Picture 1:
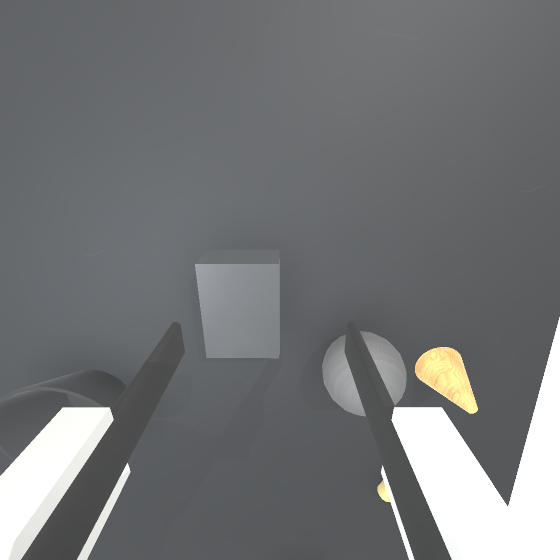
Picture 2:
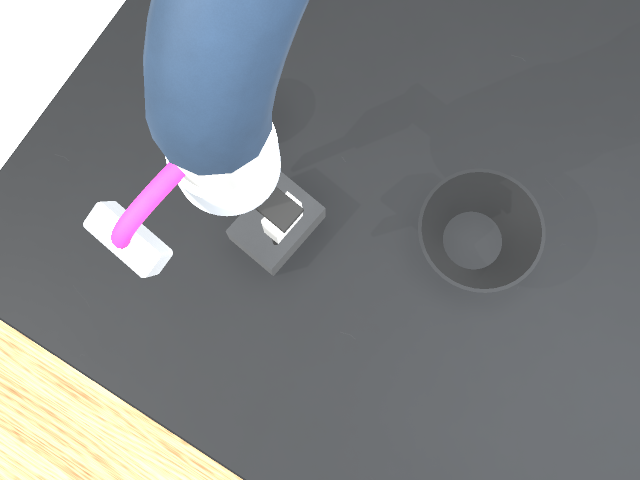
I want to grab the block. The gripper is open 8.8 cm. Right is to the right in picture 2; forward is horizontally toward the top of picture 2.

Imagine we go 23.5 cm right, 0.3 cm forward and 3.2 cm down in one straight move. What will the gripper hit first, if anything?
Nothing
